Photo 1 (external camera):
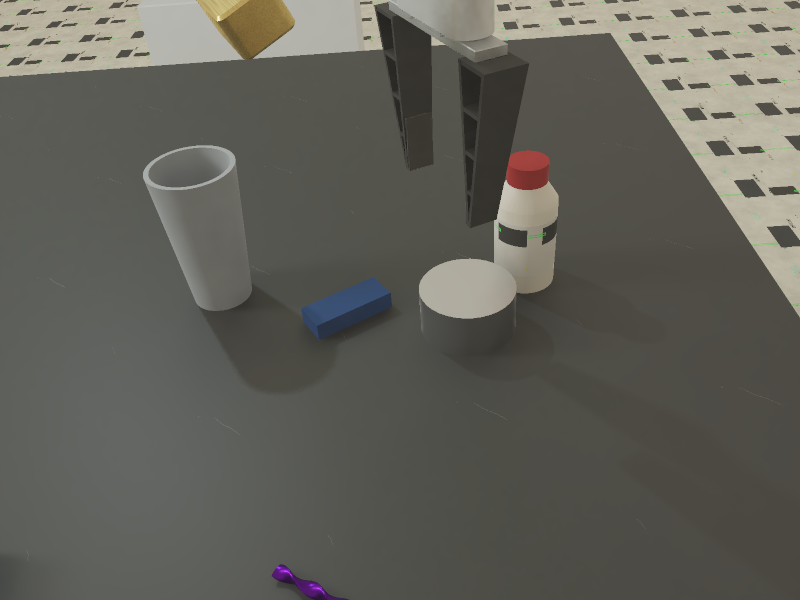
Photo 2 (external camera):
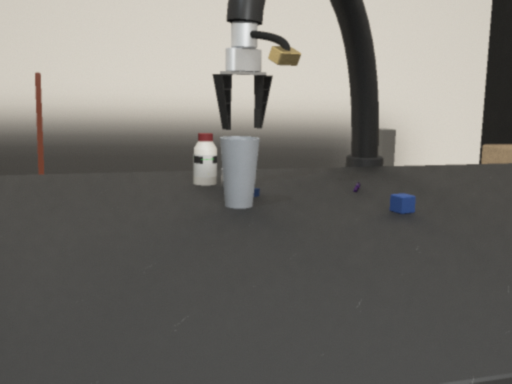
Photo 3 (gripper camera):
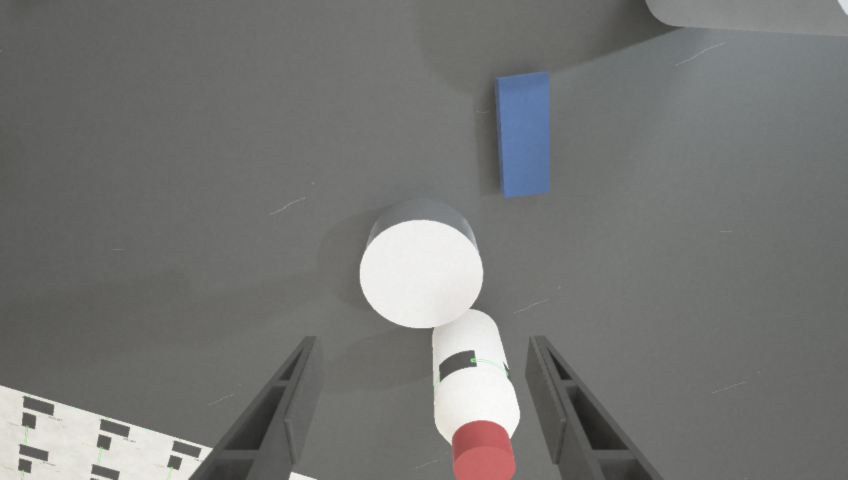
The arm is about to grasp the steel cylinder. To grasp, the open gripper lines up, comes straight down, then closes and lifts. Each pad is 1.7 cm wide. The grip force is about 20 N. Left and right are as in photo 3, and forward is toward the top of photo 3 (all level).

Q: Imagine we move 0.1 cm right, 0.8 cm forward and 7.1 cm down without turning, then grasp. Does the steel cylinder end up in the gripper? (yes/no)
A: no

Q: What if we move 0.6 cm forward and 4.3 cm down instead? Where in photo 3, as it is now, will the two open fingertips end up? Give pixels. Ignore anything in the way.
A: [344, 279] and [506, 279]

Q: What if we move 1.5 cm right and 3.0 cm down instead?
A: [375, 307] and [546, 307]

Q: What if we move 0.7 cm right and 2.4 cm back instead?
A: [350, 407] and [540, 407]
